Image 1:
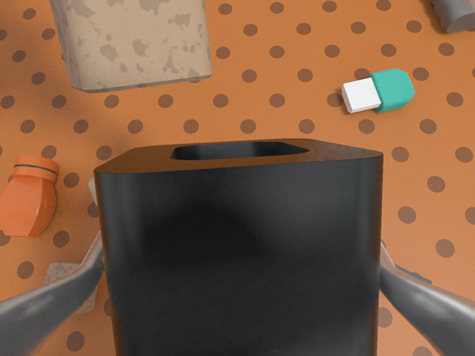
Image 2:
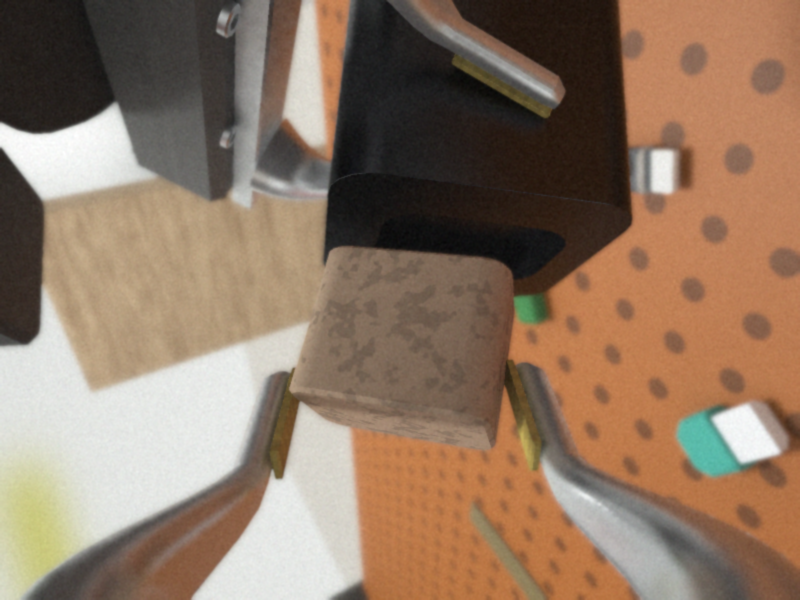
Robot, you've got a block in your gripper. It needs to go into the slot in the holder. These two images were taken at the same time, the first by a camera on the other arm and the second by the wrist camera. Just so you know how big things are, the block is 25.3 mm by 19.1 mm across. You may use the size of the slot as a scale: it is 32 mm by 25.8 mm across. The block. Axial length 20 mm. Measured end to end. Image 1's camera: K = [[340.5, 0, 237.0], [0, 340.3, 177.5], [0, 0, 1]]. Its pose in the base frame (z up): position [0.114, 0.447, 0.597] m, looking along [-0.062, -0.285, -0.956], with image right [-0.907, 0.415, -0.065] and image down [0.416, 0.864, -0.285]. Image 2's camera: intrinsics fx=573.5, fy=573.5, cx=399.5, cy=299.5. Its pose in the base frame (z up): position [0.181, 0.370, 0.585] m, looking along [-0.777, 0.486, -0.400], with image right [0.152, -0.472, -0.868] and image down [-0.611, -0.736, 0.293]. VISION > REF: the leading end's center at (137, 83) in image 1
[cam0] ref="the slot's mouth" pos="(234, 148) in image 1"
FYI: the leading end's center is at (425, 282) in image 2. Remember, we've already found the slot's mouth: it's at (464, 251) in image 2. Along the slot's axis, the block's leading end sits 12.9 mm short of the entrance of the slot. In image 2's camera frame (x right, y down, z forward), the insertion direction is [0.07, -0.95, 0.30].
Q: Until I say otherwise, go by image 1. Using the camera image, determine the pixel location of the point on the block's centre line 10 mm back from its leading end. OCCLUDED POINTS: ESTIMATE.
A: (125, 18)
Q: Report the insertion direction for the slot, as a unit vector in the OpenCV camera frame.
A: [0.04, 0.98, 0.18]
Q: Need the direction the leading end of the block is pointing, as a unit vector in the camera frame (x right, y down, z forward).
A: [0.10, 0.94, 0.34]
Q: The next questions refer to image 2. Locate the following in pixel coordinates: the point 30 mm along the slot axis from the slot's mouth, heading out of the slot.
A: (458, 420)
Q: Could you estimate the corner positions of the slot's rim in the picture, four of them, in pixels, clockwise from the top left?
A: (386, 208), (580, 234), (524, 284), (369, 266)
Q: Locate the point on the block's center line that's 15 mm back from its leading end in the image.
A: (403, 382)
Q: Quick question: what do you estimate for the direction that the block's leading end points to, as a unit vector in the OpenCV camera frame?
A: [0.21, -0.90, 0.39]
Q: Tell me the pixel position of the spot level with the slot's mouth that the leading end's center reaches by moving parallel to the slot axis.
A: (429, 201)
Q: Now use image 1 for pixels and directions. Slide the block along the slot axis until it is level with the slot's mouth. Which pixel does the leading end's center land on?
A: (144, 159)
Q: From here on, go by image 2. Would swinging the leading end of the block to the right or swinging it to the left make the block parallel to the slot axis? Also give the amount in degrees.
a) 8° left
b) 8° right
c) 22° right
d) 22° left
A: a
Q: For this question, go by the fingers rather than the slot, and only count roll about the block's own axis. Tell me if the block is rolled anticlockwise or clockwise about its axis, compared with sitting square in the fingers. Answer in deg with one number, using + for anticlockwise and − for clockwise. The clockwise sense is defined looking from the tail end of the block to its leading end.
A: 11
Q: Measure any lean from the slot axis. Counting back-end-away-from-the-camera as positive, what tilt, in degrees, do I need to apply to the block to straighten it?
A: 6 degrees
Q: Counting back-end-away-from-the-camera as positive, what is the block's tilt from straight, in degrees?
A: -6 degrees
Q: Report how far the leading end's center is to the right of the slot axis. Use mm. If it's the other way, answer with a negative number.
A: -6.1
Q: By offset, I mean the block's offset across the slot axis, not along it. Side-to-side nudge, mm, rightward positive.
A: 6.1 mm
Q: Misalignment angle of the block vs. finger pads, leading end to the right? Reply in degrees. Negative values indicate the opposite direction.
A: 14
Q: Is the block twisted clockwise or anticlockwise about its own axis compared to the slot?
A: anticlockwise
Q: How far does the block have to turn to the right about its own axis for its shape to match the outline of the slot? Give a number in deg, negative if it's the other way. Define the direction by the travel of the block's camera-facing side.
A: 22
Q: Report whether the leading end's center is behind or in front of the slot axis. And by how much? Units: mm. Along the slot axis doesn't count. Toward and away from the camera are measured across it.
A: 18.9 mm in front
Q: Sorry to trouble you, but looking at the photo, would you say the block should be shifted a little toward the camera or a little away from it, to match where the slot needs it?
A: away
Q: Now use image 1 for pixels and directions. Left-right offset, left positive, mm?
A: 17.2 mm
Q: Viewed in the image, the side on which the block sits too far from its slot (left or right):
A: Left
